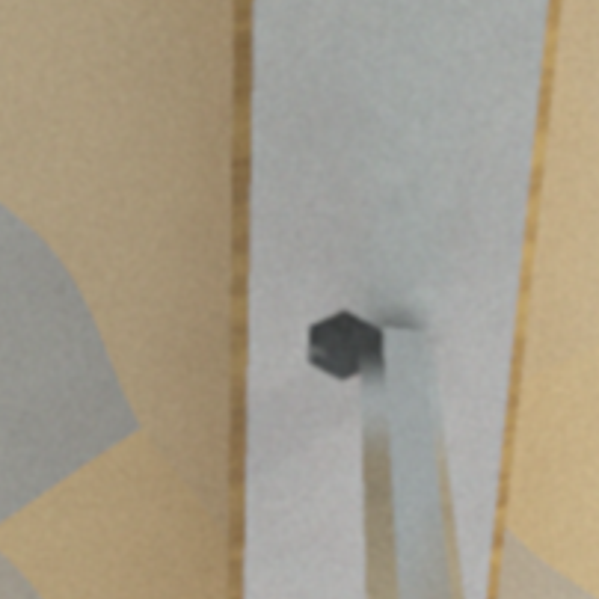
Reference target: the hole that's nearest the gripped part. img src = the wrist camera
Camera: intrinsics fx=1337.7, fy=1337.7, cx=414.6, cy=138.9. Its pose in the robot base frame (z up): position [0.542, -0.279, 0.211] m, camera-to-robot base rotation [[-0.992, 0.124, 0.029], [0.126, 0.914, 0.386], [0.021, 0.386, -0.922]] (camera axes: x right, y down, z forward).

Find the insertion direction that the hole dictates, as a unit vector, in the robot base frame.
[0.00, 0.00, -1.00]
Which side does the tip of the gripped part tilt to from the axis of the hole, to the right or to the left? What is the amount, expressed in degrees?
left, 2 degrees
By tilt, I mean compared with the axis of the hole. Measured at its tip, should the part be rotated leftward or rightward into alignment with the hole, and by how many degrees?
Rightward, 2°
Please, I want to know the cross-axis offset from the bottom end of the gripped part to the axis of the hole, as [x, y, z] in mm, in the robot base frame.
[5.7, -1.1, 0.0]
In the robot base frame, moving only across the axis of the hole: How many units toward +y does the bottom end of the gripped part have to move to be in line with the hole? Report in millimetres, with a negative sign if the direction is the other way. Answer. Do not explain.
-1.1
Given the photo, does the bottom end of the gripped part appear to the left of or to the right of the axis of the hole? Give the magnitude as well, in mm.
right, 5.8 mm
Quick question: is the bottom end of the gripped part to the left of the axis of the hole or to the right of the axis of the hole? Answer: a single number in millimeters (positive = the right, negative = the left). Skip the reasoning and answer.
5.8
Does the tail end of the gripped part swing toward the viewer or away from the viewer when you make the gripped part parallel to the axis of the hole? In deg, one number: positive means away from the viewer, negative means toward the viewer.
0
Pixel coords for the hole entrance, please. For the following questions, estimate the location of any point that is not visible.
(343, 345)
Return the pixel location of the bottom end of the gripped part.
(397, 355)
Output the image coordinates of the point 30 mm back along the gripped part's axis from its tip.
(411, 542)
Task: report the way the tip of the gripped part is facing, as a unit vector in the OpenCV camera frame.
[-0.05, -0.39, 0.92]
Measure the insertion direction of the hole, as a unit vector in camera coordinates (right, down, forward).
[-0.02, -0.39, 0.92]
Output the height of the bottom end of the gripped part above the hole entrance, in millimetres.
1.6 mm
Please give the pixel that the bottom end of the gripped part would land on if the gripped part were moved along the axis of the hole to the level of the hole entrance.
(397, 347)
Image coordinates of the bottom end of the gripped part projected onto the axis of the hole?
(342, 353)
